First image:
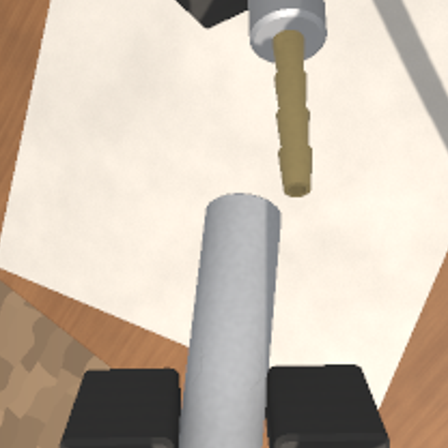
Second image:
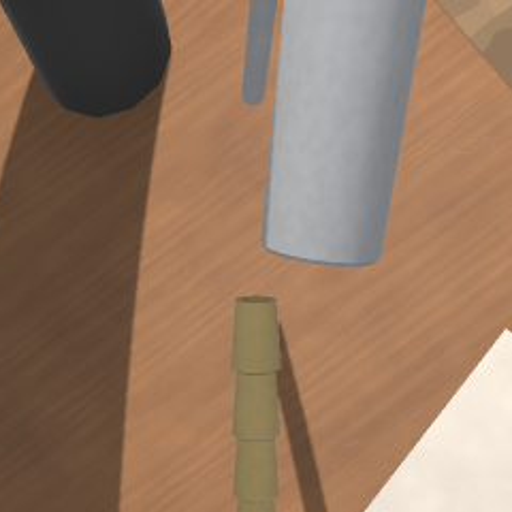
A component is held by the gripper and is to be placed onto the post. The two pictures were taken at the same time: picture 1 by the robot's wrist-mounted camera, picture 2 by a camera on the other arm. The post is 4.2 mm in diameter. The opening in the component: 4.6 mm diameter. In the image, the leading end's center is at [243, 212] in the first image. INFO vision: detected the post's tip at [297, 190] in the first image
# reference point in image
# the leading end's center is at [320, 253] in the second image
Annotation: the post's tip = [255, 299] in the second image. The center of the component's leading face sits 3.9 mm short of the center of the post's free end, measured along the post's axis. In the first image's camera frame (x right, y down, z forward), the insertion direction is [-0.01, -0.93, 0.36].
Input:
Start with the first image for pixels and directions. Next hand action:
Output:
Swing the component's back end 7 degrees right, pivoting on its leading end. Shift the component 6 mm right and 2 mm to the far side. Then push it straight on.

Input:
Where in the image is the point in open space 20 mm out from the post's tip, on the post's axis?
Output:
[306, 346]

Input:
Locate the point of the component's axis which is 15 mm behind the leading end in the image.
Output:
[231, 332]

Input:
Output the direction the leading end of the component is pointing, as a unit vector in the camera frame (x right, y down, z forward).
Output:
[0.10, -0.93, 0.35]

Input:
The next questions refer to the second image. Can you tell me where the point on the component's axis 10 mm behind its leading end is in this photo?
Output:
[343, 87]

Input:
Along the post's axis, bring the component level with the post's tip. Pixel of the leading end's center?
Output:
[318, 311]

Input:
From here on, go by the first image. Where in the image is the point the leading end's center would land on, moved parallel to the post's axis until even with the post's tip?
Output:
[242, 183]

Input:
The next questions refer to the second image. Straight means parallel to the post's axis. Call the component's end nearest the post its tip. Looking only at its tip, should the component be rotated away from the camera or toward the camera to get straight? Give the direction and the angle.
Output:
Toward the camera, 3°

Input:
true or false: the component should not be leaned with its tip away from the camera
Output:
true

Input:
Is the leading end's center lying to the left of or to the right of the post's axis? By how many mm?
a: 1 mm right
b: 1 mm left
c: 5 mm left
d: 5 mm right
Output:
d

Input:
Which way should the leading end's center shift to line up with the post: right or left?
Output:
left
